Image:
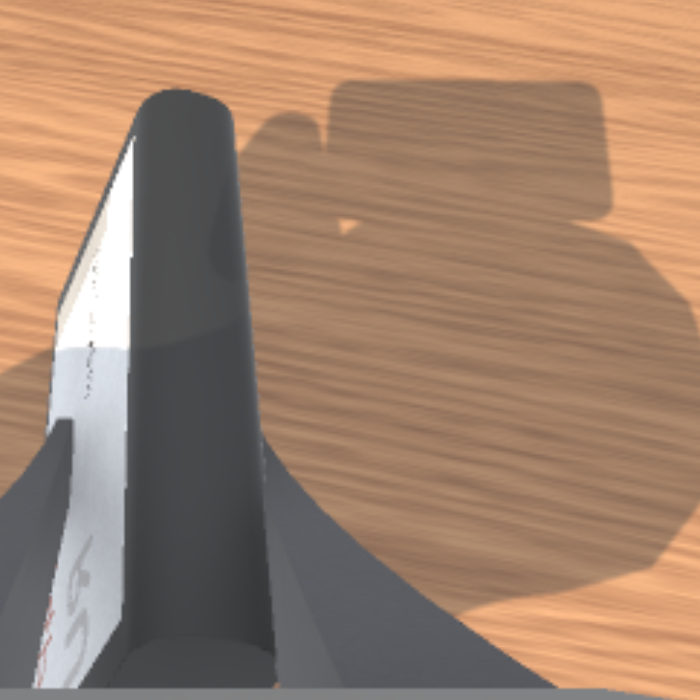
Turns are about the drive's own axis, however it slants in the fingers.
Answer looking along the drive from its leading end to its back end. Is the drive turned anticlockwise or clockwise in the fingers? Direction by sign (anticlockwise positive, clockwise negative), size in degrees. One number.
19
